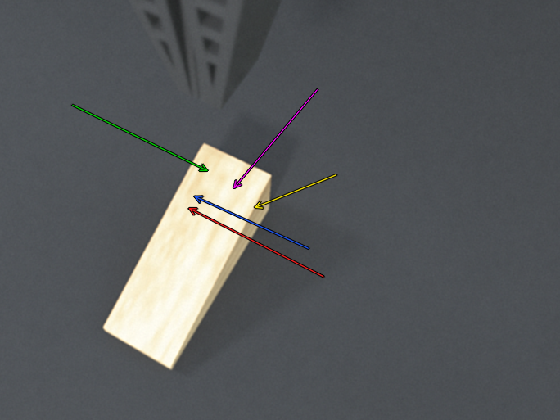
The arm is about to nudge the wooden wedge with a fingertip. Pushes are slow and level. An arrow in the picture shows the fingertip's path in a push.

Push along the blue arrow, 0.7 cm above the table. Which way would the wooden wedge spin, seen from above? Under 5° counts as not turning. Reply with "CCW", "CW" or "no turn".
CCW
